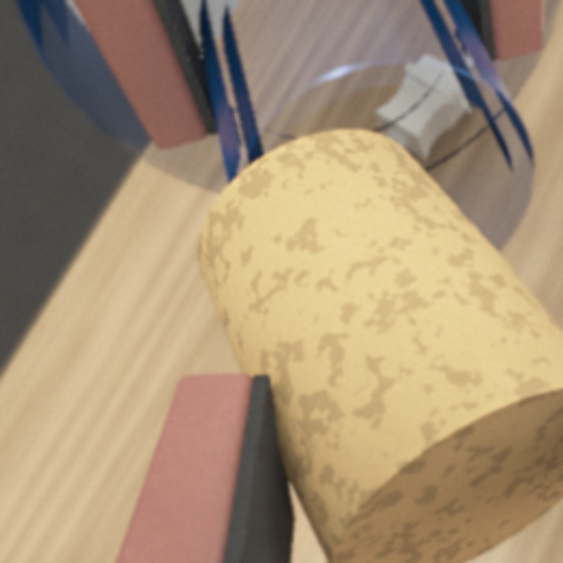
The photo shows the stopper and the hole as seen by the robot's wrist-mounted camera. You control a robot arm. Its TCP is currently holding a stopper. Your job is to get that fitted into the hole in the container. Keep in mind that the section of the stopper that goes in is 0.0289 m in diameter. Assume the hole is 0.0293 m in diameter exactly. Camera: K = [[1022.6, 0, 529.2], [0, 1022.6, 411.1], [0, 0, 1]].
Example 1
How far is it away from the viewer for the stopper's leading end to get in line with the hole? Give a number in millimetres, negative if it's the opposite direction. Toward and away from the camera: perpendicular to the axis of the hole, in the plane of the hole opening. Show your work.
Leading end at [313, 225], hole at [391, 199]
Gap along the axis ≈ 5.9 mm
Pushed straight in, it lands at [304, 192]
Its miss has a component of 30.9 px toward the viewer
Scale that way ≈ 7.22 px/mm
Offset = 30.9 / 7.22 = 4.3 mm
Answer: 4.3
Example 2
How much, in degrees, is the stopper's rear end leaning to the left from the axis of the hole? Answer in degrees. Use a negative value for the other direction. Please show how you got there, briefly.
Leading end at [313, 225]
30 mm back along its center line: [449, 442]
If it were straight, that would be at [371, 436]
The difference has a component of 71.8 px to the right
At about 10.94 px/mm, that's 71.8 / 10.94 = 6.6 mm
Its rear end leans asin(6.6 / 30) = 13° that way, so its leading end points to the left
Answer: -13
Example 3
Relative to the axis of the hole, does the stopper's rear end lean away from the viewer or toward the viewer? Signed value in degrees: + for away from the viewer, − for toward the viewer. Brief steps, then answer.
If it were straight, the stopper would be seen about 39° from end-on
It's seen about 52° from end-on
Its rear end leans 52 - 39 = 13° away from the viewer, so its leading end points toward the viewer
Answer: 13
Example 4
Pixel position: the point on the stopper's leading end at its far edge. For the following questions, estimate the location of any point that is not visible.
[333, 293]
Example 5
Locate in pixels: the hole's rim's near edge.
[360, 90]
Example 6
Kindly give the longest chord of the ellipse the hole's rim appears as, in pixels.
257 px
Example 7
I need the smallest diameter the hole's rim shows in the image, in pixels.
205 px
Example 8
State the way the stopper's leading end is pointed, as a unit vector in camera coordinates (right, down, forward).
[-0.52, -0.76, 0.40]
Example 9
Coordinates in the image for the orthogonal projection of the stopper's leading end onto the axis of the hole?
[402, 231]
